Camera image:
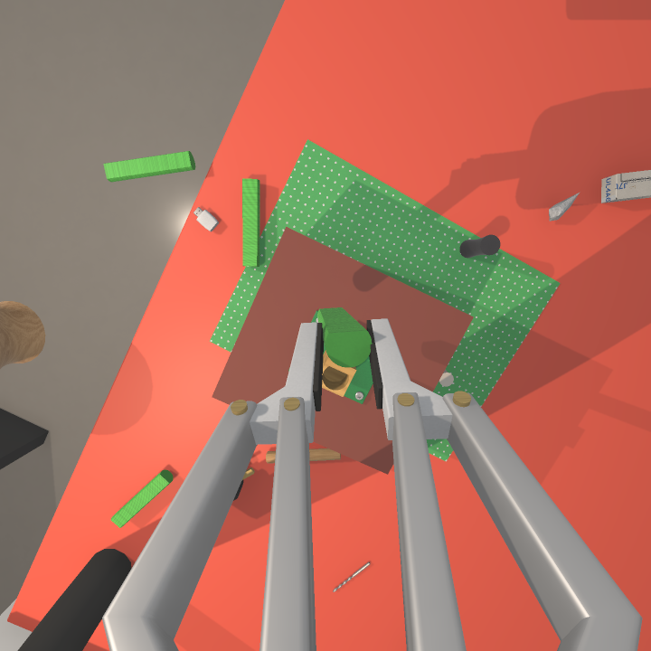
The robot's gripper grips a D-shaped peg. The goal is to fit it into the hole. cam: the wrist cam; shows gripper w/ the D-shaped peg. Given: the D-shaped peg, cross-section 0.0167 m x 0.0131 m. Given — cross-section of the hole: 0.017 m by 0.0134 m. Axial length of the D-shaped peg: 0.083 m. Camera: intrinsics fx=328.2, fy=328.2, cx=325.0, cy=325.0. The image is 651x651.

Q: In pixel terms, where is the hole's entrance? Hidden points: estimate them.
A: (335, 377)
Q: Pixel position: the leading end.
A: (331, 315)
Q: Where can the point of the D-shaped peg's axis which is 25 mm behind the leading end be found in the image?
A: (334, 321)
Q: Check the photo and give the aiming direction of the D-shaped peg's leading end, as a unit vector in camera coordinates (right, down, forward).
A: [-0.06, -0.15, 0.99]
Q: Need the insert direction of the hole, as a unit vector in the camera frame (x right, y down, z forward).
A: [0.00, -0.15, 0.99]
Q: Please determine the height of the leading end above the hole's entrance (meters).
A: 0.003
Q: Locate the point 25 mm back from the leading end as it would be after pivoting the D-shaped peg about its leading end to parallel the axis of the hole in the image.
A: (331, 321)
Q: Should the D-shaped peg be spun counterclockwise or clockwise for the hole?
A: Clockwise
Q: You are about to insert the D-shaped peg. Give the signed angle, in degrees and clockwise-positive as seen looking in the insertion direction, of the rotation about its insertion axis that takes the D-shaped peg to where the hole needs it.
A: +29°
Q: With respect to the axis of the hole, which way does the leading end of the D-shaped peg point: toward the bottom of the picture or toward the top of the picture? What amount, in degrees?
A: 0 deg
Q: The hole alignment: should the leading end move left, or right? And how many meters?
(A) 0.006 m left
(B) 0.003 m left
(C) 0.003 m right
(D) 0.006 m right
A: C
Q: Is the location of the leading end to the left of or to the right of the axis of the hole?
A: Left
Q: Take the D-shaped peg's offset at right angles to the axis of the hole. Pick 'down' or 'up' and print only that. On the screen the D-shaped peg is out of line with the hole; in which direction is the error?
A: up
